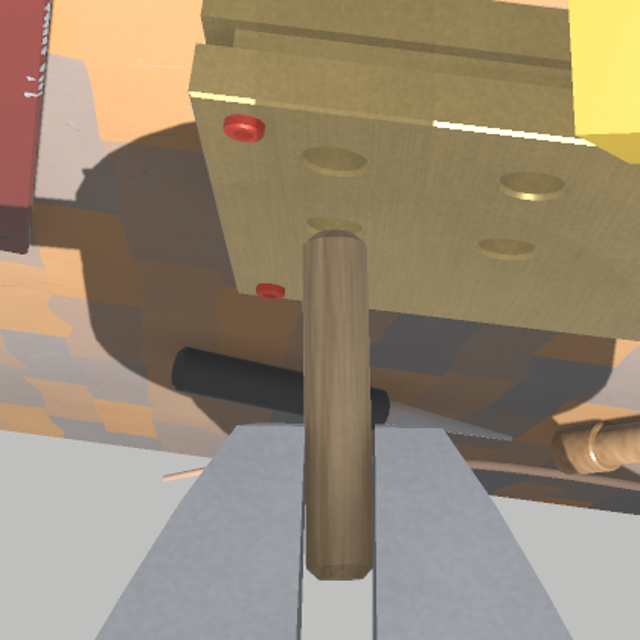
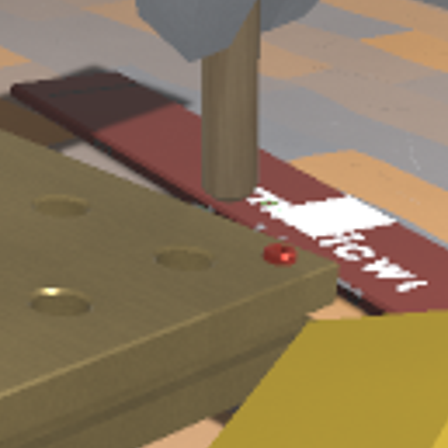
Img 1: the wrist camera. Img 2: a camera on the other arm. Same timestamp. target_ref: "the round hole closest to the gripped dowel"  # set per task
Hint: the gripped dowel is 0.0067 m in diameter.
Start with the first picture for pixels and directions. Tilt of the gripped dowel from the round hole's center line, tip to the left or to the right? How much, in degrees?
Left, 8°
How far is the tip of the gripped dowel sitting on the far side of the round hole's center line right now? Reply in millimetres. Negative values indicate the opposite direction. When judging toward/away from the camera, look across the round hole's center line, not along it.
-7.3
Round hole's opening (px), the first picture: x=334, y=162
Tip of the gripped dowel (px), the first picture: x=334, y=236
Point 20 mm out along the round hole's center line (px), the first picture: x=311, y=334
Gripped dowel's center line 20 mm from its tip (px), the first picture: x=337, y=426
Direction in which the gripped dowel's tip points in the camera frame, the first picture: [-0.03, -0.97, 0.23]
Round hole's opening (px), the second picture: x=184, y=257
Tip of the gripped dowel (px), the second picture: x=229, y=194
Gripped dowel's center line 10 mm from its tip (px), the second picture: x=230, y=117
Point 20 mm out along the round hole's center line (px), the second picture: x=198, y=105
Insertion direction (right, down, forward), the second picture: [-0.06, 0.89, 0.46]
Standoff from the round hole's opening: 11.1 mm
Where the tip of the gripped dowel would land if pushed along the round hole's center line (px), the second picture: x=220, y=278
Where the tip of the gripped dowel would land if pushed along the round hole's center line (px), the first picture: x=347, y=137
